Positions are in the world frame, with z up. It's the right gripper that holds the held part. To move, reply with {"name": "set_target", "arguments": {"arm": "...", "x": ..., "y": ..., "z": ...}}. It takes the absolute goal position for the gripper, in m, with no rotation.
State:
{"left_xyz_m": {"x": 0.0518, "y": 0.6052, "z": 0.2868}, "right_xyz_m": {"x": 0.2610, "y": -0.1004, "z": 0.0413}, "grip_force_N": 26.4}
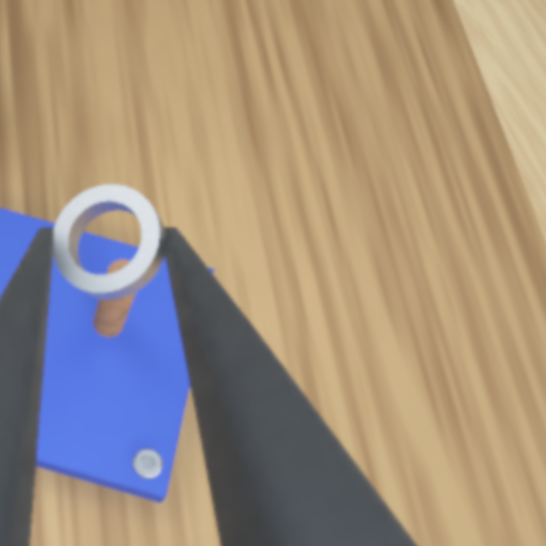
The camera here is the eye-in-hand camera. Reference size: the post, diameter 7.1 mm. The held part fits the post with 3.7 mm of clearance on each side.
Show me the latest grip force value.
26.4 N

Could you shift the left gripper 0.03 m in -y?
{"name": "set_target", "arguments": {"arm": "left", "x": 0.0518, "y": 0.5752, "z": 0.2868}}

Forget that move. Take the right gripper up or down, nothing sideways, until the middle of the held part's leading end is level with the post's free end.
{"name": "set_target", "arguments": {"arm": "right", "x": 0.2610, "y": -0.1004, "z": 0.0306}}
